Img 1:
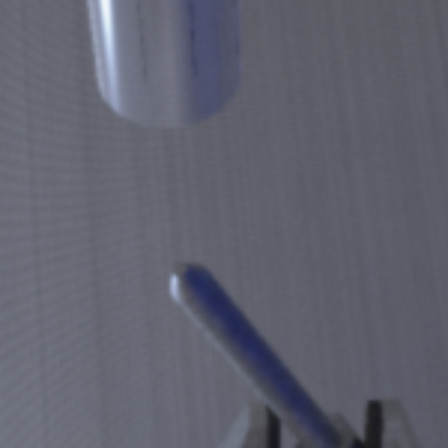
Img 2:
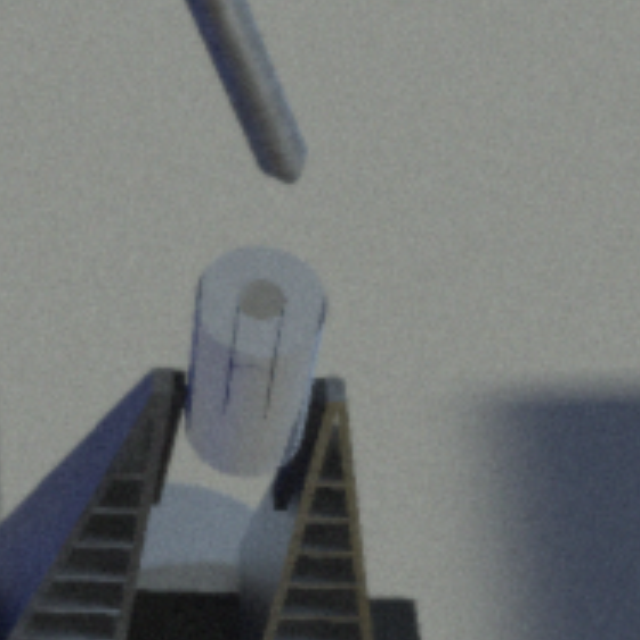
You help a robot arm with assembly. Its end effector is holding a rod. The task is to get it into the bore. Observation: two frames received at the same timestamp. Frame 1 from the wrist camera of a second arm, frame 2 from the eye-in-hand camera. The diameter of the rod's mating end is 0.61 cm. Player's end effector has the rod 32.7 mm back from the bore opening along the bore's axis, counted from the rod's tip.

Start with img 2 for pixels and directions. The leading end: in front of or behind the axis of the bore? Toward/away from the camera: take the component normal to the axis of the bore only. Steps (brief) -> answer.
Img 2: leading end at [291, 177], bore at [261, 299]
Img 1: leading end at [179, 269], bore at [169, 73]
Let g be the gap along the axis, d the offset away from img 2's camera, and s the offset to the right in img 2
s ≈ 1.4 mm
In img 2 it looks 14.4 mm out along the axis: 0.58 g + 0.81 d = 14.4
In img 1 it looks 27.0 mm out along the axis: 0.7 g - 0.71 d + 0.08 s = 27.0
Solving: g = 32.7 mm, d = -5.6 mm
So: In front
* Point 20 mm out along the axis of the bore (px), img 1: [177, 177]
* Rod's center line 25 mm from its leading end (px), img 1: [247, 351]
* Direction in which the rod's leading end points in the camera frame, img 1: [-0.39, -0.65, -0.65]
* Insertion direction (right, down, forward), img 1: [-0.03, -0.76, -0.65]
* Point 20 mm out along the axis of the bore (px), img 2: [275, 206]
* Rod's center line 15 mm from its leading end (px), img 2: [253, 89]
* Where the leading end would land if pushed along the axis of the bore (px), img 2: [266, 336]
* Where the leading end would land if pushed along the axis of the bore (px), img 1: [166, 108]
